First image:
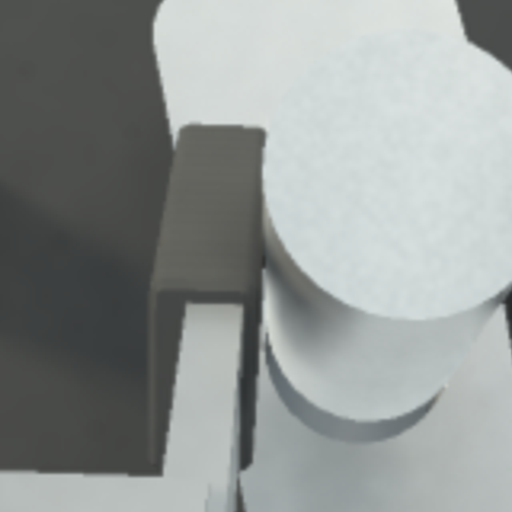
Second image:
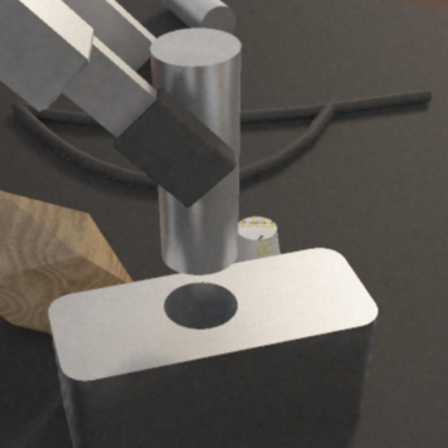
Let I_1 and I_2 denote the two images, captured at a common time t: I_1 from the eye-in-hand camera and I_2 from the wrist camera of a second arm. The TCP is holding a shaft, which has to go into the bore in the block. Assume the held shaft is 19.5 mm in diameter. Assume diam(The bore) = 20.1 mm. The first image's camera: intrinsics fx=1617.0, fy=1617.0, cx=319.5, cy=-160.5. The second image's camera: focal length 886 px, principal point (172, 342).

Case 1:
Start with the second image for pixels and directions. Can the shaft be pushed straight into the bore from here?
Yes. It's lined up and straight, so guide it straight in.
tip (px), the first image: (367, 314)
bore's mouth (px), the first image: (358, 343)
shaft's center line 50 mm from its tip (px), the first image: (405, 185)
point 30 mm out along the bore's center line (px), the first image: (374, 289)
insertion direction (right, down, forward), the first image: [-0.03, 0.44, 0.90]
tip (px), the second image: (199, 252)
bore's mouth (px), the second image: (200, 305)
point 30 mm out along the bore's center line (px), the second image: (198, 211)
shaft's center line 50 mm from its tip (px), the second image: (196, 66)
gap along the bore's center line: 18 mm
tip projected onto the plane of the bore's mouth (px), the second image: (200, 305)
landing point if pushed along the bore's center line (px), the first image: (358, 343)
